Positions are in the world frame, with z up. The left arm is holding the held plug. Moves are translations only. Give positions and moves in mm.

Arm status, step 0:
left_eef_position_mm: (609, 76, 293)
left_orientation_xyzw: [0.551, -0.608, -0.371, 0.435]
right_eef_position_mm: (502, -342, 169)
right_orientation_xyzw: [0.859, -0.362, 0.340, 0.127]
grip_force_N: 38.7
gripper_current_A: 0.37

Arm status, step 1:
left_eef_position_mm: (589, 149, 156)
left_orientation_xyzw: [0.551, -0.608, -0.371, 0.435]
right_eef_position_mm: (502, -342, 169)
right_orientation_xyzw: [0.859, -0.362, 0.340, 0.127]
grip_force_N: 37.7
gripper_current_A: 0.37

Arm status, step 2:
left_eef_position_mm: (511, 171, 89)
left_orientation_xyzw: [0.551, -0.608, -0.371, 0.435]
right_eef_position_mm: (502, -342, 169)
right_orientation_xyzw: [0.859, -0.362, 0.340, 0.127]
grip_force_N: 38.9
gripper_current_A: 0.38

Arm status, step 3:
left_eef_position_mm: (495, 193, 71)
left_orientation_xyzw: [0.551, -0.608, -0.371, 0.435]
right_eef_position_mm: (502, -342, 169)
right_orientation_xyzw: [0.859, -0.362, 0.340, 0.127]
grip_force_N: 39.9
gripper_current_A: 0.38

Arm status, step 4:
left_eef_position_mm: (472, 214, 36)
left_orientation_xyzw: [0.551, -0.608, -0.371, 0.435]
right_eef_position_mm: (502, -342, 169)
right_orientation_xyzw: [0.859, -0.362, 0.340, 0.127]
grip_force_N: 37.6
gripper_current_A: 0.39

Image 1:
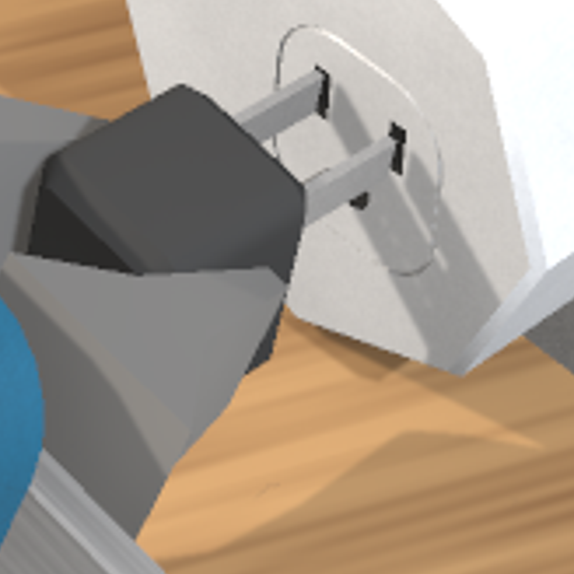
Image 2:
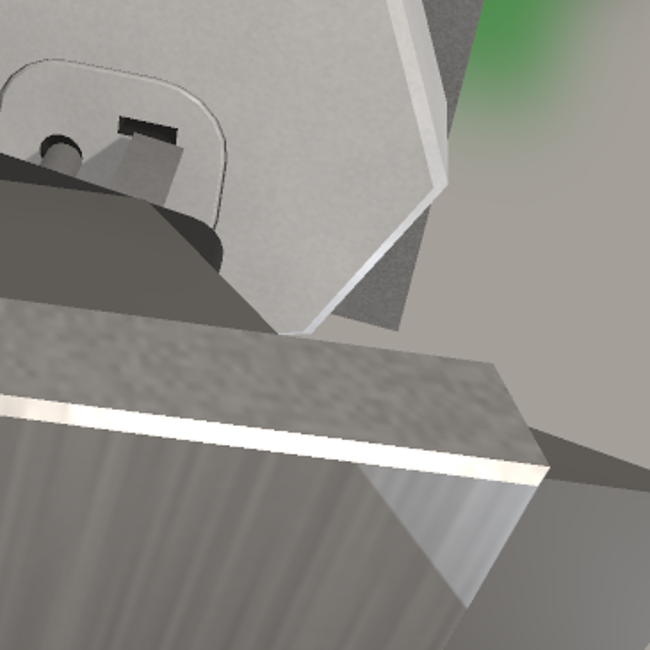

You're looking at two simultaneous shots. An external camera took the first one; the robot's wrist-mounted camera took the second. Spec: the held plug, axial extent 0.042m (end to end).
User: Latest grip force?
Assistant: 37.6 N
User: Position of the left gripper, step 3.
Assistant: (495, 193, 71)
